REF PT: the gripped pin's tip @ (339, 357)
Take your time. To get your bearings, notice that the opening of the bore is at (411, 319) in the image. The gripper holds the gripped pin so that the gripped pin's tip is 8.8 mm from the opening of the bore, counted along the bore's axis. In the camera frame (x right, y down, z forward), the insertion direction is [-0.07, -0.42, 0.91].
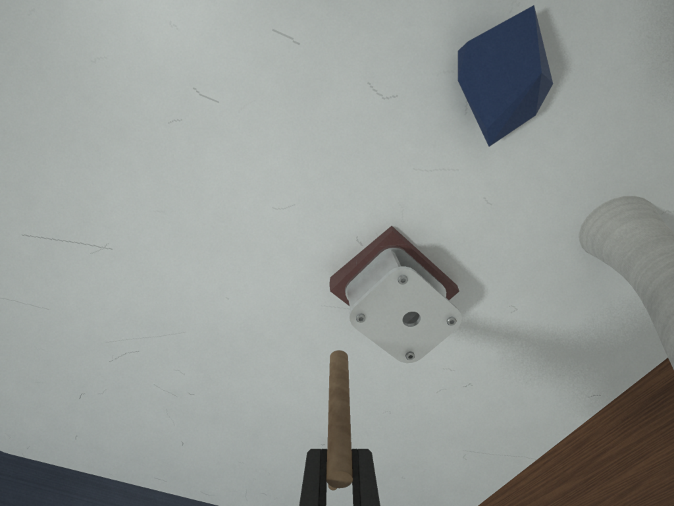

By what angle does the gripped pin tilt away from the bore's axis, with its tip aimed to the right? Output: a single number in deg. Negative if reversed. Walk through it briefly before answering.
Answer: Tip at (339, 357)
50 mm back along its center line: (339, 473)
If it were straight, that would be at (351, 471)
The difference has a component of 11.5 px to the left
At about 3.41 px/mm, that's 11.5 / 3.41 = 3.4 mm
Its tail end leans asin(3.4 / 50) = 4° that way, so its tip points to the right
Final answer: 4
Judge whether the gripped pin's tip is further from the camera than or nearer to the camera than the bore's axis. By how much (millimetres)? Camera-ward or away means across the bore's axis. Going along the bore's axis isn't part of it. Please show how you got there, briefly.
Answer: Tip at (339, 357), bore at (411, 319)
Gap along the axis ≈ 8.8 mm
Pushed straight in, it lands at (337, 343)
Its miss has a component of 6.5 px further from the camera
Scale that way ≈ 1.91 px/mm
Offset = 6.5 / 1.91 = 3.4 mm
Final answer: 3.4 mm further
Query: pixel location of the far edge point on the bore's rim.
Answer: (413, 326)
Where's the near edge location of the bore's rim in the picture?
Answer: (410, 311)
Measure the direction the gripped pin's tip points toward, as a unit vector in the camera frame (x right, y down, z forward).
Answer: [0.00, -0.43, 0.90]
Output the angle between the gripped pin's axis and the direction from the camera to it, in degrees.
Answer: 41
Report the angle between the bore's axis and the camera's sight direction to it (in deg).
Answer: 37
